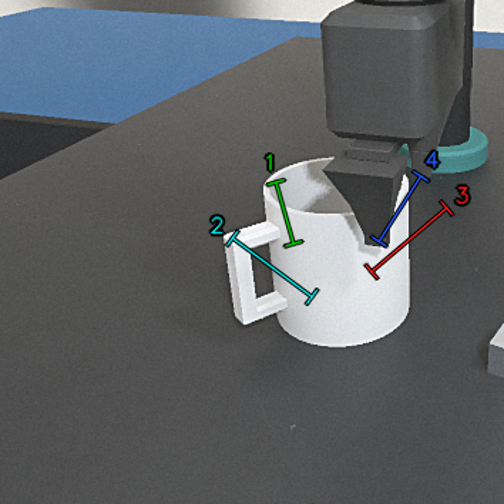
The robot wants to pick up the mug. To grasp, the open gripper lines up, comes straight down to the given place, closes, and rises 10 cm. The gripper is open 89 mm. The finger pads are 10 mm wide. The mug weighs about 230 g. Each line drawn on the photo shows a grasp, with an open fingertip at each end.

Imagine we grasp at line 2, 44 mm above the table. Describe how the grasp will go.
It's held firmly, and lifts cleanly.
